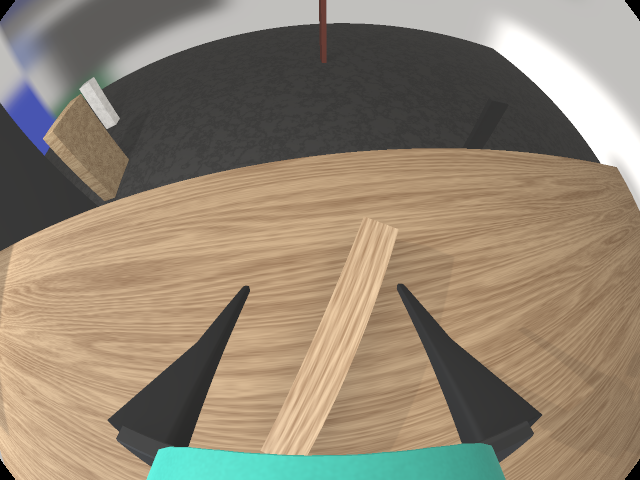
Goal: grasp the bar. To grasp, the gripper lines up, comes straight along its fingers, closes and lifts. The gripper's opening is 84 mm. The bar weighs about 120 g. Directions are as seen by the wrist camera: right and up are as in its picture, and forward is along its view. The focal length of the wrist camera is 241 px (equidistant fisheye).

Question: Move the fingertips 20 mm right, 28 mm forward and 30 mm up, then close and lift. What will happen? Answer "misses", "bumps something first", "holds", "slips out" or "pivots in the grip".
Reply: misses

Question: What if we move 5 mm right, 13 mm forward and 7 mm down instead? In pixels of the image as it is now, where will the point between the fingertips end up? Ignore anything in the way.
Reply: (331, 295)

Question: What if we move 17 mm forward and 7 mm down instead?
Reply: (322, 294)

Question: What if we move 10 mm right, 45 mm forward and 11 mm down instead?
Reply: (335, 291)

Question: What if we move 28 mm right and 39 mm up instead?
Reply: (374, 217)
